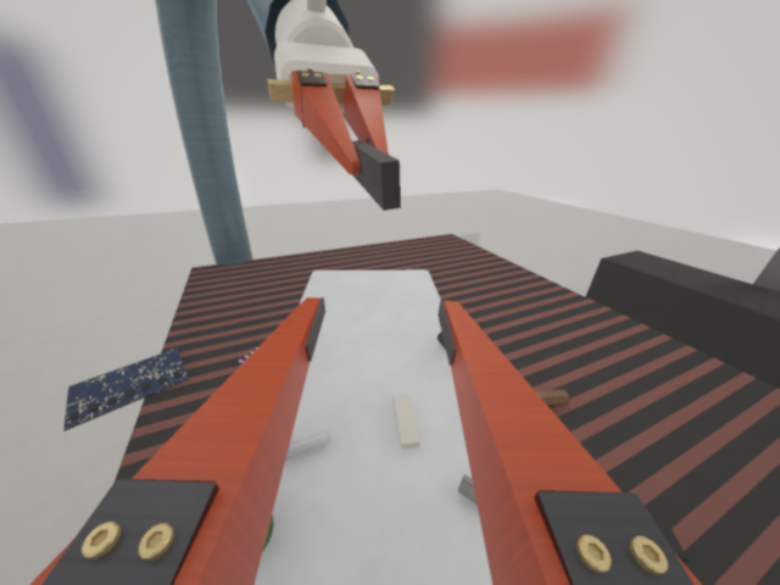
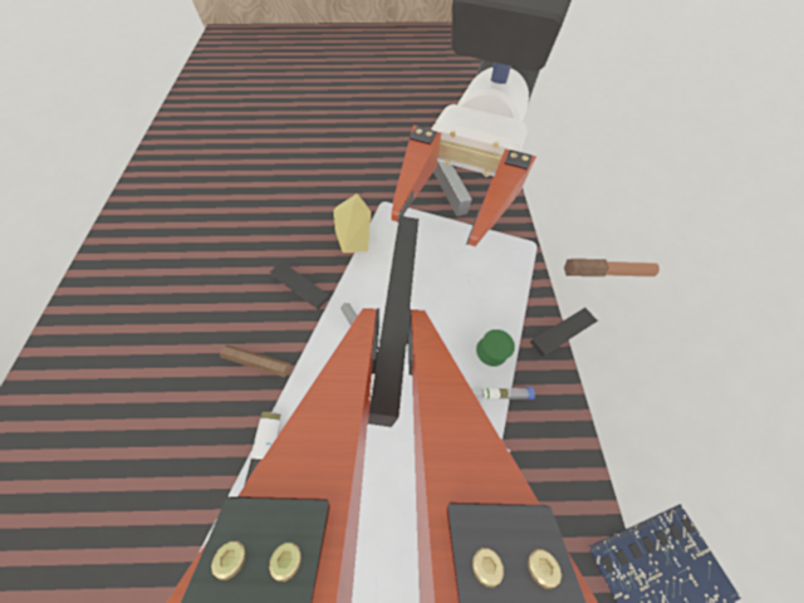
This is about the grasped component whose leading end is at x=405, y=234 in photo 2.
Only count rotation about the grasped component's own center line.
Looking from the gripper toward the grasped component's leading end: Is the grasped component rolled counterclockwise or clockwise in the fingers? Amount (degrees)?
6° clockwise
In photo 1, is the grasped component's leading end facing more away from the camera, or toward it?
toward
